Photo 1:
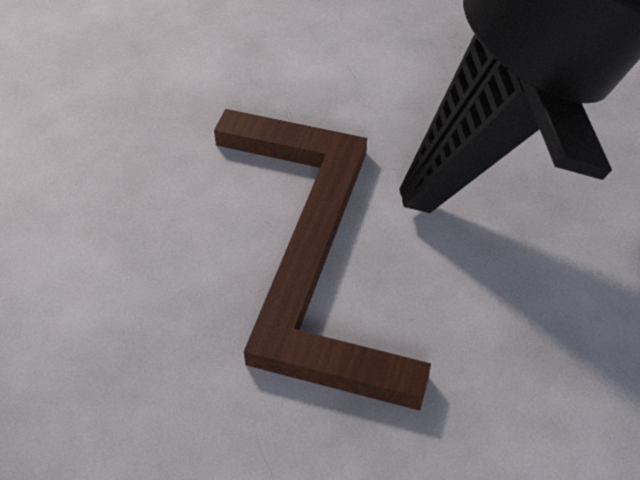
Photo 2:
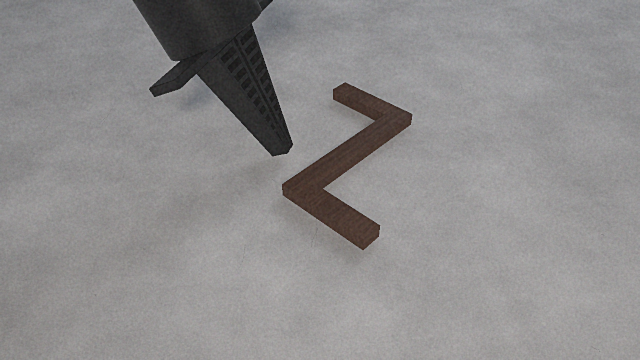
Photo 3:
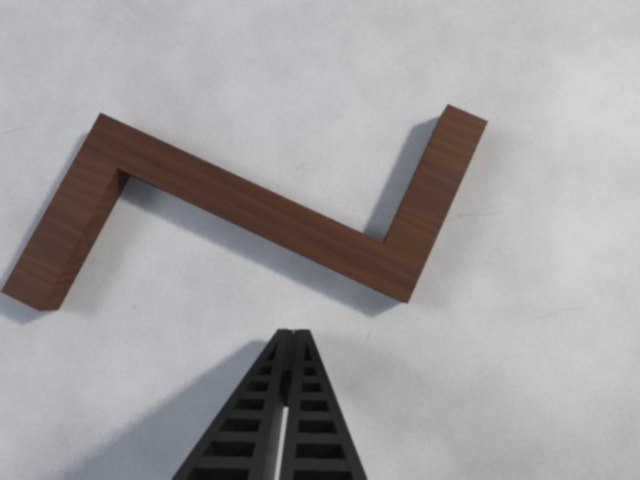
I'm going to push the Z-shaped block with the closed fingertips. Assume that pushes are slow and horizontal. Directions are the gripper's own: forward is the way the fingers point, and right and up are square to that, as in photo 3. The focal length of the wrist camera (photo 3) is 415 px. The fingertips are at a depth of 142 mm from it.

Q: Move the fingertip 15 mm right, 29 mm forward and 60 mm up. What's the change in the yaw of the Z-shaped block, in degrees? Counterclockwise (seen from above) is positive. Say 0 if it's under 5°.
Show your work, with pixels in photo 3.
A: The push goes from [294, 346] to [340, 157].
In photo 3, it goes mostly up.
The center of mass is at [251, 207].
The push's line passes right of the center of mass.
Pushing up, right of the center of mass, turns it counterclockwise.
Answer: 29

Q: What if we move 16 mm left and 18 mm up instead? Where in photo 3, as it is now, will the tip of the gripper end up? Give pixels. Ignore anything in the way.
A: [243, 297]
